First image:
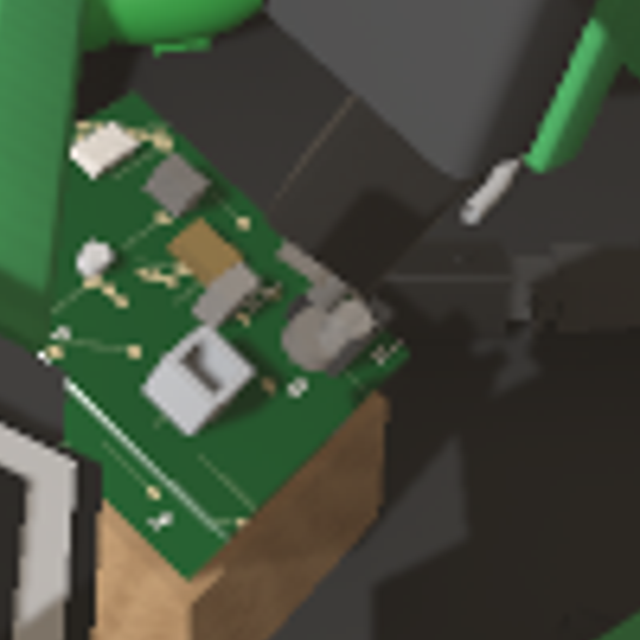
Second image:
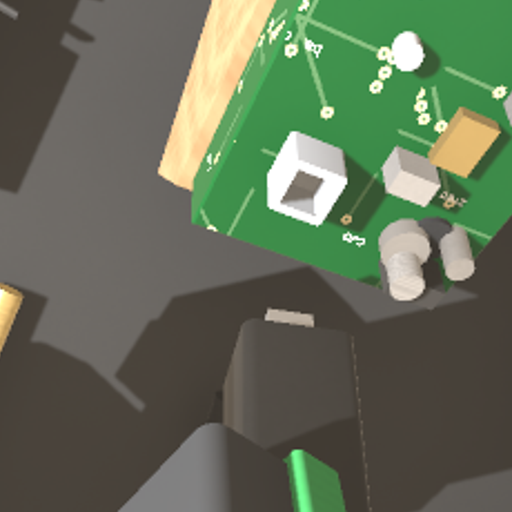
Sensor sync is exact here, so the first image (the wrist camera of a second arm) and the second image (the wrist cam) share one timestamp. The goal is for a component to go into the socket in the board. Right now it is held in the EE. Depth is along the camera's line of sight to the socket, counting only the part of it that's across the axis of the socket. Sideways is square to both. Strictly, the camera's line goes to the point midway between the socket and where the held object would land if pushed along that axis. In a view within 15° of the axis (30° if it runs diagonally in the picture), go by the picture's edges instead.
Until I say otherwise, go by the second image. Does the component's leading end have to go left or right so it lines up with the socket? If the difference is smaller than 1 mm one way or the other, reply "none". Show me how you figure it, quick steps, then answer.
Tip at (284, 327), socket at (307, 193)
Gap along the axis ≈ 26.8 mm
Pushed straight in, it lands at (276, 194)
Its miss has a component of 31.0 px left
Scale that way ≈ 7.2 px/mm
Offset = 31.0 / 7.2 = 4.3 mm
Answer: right
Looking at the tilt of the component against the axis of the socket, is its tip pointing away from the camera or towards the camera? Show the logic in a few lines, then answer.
If it were straight, the component would be seen about 43° from end-on
It's seen about 45° from end-on
Its tail end leans 45 - 43 = 2° away from the camera, so its tip points towards the camera
Answer: towards
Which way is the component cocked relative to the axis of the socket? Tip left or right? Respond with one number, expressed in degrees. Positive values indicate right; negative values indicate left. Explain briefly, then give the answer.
Tip at (284, 327)
10 mm back along its center line: (287, 389)
If it were straight, that would be at (288, 387)
The difference has a component of 1.4 px left
At about 8.72 px/mm, that's 1.4 / 8.72 = 0.2 mm
Its tail end leans asin(0.2 / 10) = 1° that way, so its tip points right
Answer: 1
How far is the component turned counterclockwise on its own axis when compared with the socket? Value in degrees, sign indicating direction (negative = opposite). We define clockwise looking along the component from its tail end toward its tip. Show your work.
Across its tip, its midline runs from (262, 323) to (306, 330)
Matched to the socket, that would run from (264, 320) to (304, 333)
So it's rolled about 12° counterclockwise
Answer: 12
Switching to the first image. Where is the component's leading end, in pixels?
(307, 256)
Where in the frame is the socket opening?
(209, 364)
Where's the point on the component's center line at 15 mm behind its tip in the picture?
(384, 167)
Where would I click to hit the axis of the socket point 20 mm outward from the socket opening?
(286, 266)
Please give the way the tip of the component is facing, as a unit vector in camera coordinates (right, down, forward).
[-0.43, 0.56, 0.71]
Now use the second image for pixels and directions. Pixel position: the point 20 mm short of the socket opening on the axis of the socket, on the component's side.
(316, 289)
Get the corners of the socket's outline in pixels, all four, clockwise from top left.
(298, 169), (336, 183), (315, 216), (279, 203)
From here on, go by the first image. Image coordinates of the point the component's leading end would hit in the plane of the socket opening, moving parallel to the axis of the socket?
(200, 392)
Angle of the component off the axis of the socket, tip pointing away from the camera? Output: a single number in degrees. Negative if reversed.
0
